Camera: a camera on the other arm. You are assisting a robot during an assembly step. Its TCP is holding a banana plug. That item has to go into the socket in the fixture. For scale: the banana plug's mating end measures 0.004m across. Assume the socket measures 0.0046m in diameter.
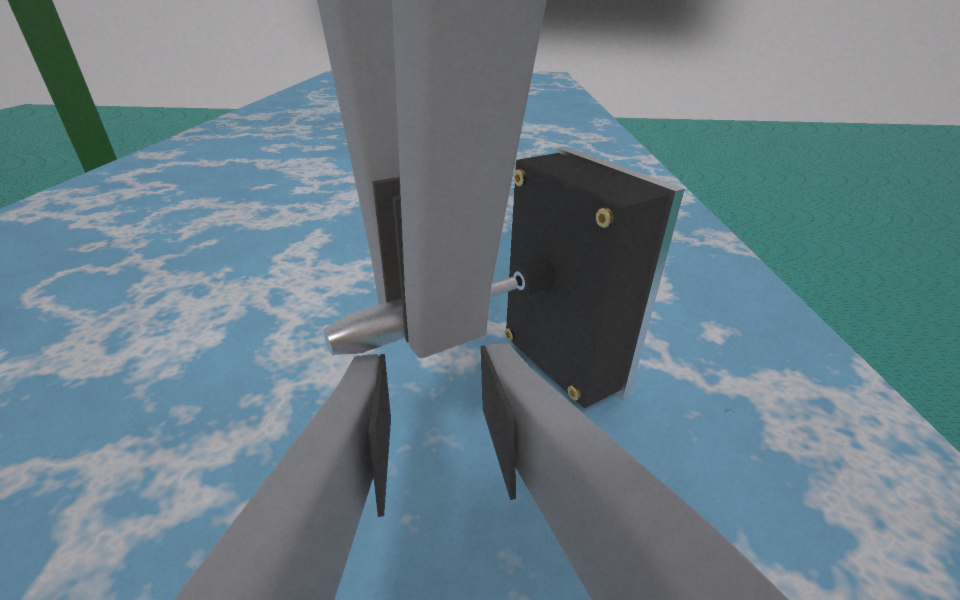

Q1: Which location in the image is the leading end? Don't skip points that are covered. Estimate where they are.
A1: x=515, y=282
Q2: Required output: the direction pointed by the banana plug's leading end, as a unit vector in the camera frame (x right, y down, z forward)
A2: [0.85, -0.28, 0.45]
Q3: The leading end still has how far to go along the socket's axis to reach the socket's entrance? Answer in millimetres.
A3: 22.1 mm
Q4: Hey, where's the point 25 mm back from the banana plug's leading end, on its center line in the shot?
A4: x=444, y=305
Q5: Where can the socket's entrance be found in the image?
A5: x=519, y=280
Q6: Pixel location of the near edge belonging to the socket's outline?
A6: x=522, y=279
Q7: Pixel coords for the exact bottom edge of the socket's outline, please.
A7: x=520, y=286
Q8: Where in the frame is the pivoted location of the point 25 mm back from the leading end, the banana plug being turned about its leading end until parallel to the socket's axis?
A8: x=444, y=305
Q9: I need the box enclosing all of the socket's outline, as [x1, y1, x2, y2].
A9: [515, 275, 522, 286]
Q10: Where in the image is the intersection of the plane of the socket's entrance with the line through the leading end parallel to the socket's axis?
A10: x=569, y=265
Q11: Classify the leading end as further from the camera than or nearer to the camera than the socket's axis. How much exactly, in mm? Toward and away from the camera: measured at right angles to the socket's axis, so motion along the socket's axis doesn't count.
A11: 32.5 mm nearer
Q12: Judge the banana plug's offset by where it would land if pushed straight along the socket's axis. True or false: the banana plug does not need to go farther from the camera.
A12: False
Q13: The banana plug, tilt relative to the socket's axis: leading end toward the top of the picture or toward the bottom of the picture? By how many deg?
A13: 0°
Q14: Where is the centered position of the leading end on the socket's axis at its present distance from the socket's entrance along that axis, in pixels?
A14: x=471, y=295
